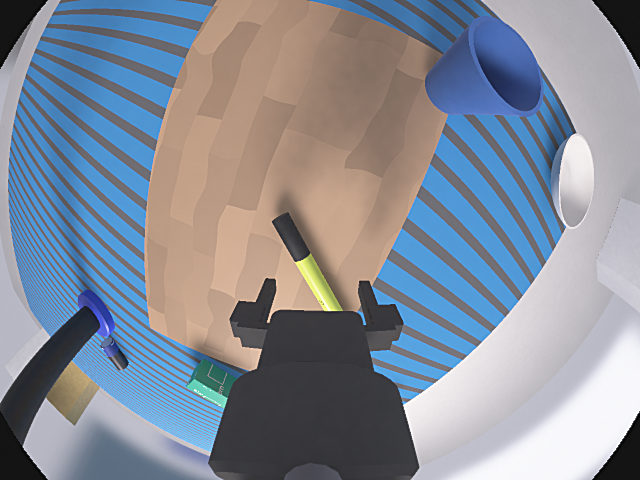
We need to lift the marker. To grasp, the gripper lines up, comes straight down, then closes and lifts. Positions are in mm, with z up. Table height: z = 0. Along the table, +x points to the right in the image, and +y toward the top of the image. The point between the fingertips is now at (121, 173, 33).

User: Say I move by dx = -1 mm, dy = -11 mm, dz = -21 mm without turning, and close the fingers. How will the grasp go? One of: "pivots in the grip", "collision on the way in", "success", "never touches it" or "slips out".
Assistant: slips out

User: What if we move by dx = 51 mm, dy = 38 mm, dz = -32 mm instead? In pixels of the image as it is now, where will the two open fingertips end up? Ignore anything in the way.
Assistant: (336, 228) and (408, 230)

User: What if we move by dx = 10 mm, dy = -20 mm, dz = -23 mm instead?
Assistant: (293, 290) and (363, 291)
